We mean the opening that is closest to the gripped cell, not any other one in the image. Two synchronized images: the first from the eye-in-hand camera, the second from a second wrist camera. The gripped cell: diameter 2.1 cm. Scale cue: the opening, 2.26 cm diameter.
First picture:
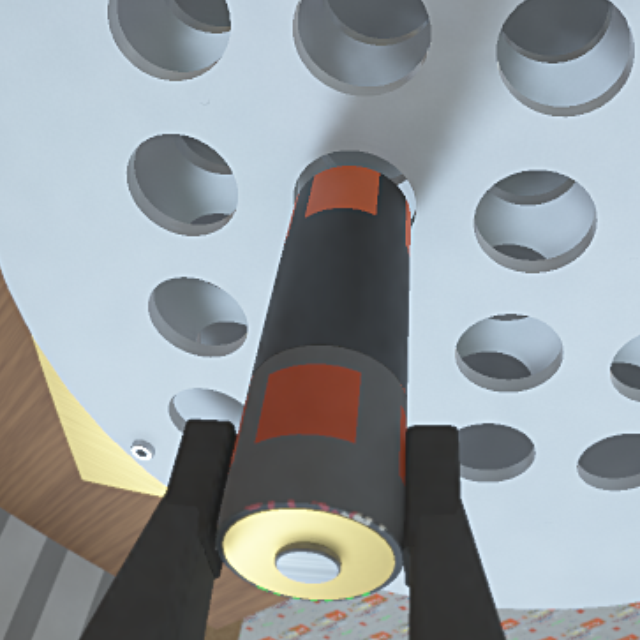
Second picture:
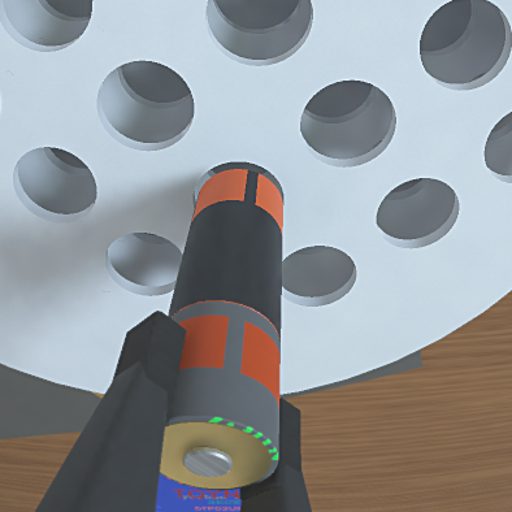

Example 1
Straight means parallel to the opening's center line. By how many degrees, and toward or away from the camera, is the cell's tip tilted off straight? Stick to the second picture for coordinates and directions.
2.0 degrees, away from the camera.
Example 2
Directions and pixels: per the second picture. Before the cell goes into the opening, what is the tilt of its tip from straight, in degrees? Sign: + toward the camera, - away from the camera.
-2.0°
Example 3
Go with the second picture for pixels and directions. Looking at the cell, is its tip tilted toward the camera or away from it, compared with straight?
away
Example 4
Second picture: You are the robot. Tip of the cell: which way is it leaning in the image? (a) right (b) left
a
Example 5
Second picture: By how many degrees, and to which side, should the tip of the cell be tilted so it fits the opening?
3.8° to the left
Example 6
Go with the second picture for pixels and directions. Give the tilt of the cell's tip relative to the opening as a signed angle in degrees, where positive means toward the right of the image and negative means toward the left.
+3.8°
